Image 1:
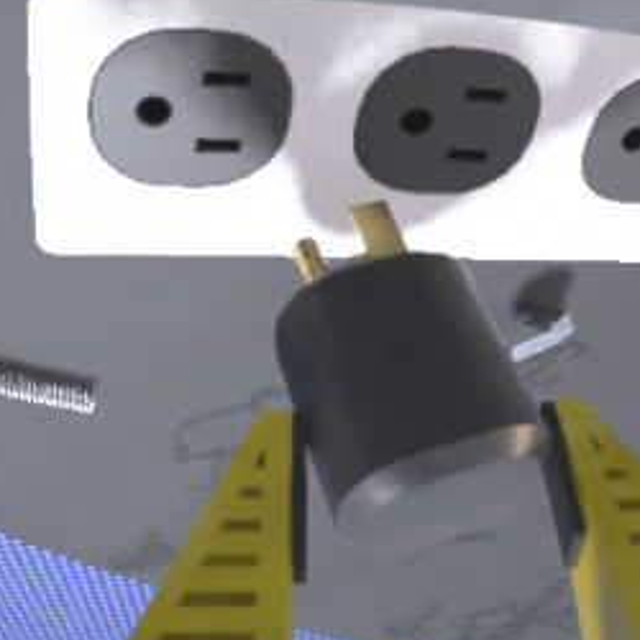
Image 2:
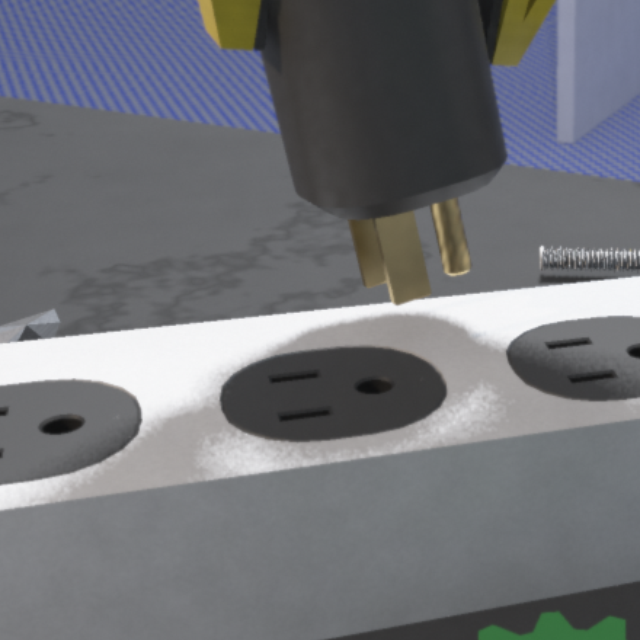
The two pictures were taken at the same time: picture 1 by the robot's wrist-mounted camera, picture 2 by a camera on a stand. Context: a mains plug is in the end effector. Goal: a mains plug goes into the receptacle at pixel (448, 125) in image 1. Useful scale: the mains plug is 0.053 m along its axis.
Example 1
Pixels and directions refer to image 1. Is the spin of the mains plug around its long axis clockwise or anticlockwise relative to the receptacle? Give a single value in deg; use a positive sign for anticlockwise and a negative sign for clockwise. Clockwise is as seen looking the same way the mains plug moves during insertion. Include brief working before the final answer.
Across its tip, its midline runs from [290, 247] to [381, 225]
Matched to the receptacle, that would run from [291, 241] to [380, 232]
So it's rolled about 12° anticlockwise
So: 12

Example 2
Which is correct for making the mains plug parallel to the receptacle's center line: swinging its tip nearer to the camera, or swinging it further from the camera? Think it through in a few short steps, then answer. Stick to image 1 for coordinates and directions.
If it were straight, the mains plug would be seen about 42° from end-on
It's seen about 51° from end-on
Its tail end leans 51 - 42 = 9° further from the camera, so its tip points nearer to the camera
So: Further

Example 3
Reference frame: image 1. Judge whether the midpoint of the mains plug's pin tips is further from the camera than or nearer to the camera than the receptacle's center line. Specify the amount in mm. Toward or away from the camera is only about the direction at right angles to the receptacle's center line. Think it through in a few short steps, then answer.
Image 1: tip at [336, 236], receptacle at [448, 125]
Image 2: tip at [426, 281], receptacle at [335, 390]
Let g be the gap along the axis, d the offset away from image 1's camera, and s the offset to the right in image 1
s ≈ -24.6 mm
In image 1 it looks 8.9 mm out along the axis: 0.62 g + 0.78 d + 0.1 s = 8.9
In image 2 it looks 16.6 mm out along the axis: 0.89 g + 0.37 d - 0.26 s = 16.6
Solving: g = 8.1 mm, d = 8.1 mm
So: Further, 8.1 mm

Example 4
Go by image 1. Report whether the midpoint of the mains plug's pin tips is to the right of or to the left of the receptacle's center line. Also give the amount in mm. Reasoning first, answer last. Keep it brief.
Tip at [336, 236], receptacle at [448, 125]
Gap along the axis ≈ 8.2 mm
Pushed straight in, it lands at [328, 206]
Its miss has a component of 141.2 px to the left
Scale that way ≈ 5.74 px/mm
Offset = 141.2 / 5.74 = 24.6 mm
So: Left, 24.6 mm

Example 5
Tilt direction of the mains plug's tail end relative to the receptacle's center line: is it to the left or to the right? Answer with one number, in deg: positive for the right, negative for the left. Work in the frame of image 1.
5

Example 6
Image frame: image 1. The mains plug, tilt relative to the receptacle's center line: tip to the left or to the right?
Left

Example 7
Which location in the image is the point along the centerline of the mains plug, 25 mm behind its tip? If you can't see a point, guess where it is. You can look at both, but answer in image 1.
[386, 352]

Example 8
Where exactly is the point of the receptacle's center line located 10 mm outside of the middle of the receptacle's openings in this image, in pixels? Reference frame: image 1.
[465, 159]

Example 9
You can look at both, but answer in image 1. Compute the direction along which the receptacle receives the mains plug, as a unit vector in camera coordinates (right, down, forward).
[-0.17, -0.69, 0.71]

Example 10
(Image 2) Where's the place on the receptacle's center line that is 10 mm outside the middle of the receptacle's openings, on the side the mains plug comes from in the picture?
[331, 329]

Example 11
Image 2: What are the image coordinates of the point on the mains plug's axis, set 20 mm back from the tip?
[400, 165]

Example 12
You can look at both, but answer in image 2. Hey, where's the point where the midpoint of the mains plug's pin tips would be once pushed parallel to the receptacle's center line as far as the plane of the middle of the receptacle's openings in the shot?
[427, 327]
